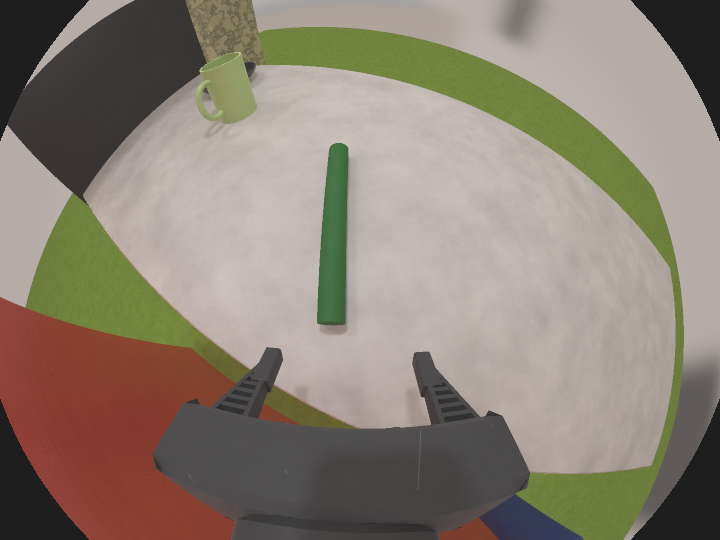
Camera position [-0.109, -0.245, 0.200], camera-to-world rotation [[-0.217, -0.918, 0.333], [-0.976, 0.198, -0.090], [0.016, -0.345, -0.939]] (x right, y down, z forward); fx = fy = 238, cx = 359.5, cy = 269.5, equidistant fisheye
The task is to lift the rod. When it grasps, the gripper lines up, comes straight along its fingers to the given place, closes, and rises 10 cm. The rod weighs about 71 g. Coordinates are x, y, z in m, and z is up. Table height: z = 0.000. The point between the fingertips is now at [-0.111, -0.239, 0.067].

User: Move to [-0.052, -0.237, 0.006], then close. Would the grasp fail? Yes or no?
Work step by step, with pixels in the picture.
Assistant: Open fingertips: [291, 287] and [375, 289]
Their height above the table: 0.006 m
Way in: clear.
The fingers overlap it by 0.024 m from their tips.
Width at the pads: 0.022 m
Once gripped, the pads press on it head-on.
Weight: about 71 g
Center of mass: [334, 218]
The pads can hold that.
Answer: No

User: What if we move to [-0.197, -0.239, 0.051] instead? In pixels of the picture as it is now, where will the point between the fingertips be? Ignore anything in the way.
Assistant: [377, 479]

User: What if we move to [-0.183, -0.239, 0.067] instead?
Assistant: [375, 473]

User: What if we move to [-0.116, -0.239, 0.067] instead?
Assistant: [349, 368]

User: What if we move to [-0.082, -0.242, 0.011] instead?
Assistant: [345, 321]
